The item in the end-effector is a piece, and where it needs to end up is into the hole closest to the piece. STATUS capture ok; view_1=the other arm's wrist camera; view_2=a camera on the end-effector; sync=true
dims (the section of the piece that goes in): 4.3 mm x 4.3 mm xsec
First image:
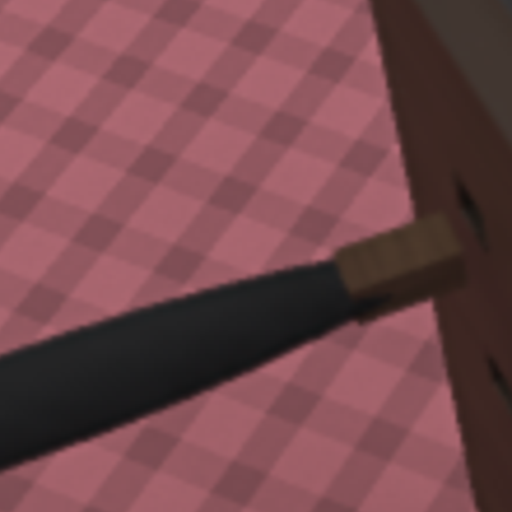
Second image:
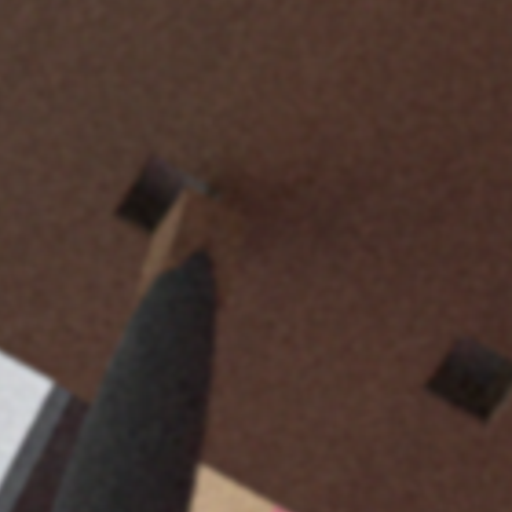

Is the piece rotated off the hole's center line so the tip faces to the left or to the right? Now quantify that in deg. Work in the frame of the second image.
2° right

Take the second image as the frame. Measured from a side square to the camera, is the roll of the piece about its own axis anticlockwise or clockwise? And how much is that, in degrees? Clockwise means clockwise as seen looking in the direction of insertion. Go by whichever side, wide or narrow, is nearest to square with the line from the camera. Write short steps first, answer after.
Across its tip, its midline runs from (172, 207) to (230, 241)
Square to the camera, that would run from (168, 215) to (234, 233)
So it's rolled about 17° clockwise
So: 17° clockwise

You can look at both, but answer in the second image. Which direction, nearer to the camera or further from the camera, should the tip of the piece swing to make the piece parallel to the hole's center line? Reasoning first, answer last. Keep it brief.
If it were straight, the piece would be seen about 27° from end-on
It's seen about 32° from end-on
Its back end leans 32 - 27 = 5° further from the camera, so its tip points nearer to the camera
So: further
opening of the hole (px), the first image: (470, 211)
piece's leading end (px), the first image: (456, 248)
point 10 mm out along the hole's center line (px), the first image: (346, 266)
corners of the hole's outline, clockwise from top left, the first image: (452, 169), (481, 213), (488, 253), (460, 209)
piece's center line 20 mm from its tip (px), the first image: (196, 342)
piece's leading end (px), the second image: (201, 224)
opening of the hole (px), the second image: (166, 204)
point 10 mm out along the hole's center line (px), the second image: (148, 277)
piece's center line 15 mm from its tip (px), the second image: (164, 359)
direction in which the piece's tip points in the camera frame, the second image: [0.09, -0.42, 0.90]
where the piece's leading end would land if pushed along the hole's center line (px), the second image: (204, 211)
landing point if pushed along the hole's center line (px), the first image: (478, 238)

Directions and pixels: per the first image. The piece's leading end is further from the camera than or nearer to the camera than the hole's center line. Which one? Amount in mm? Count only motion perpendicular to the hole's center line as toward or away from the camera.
1.3 mm further

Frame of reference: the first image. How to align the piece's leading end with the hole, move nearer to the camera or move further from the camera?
nearer
